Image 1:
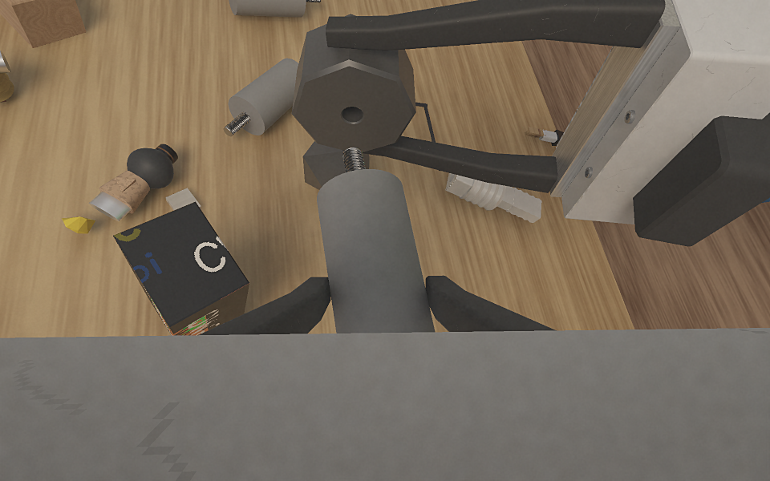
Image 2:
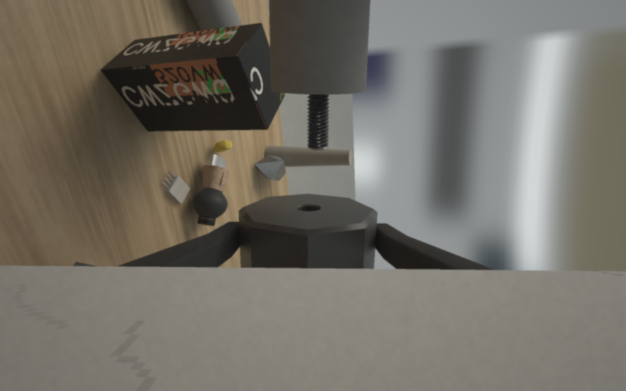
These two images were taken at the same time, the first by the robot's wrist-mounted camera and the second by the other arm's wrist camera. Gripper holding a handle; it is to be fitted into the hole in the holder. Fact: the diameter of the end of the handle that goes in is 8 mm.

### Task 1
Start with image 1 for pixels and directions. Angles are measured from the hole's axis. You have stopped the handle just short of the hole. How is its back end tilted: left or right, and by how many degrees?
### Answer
Right, 10°
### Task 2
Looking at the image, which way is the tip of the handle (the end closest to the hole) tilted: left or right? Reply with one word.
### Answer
left
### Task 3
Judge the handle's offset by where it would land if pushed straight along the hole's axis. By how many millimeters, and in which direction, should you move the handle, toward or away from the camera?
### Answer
3.3 mm away from the camera
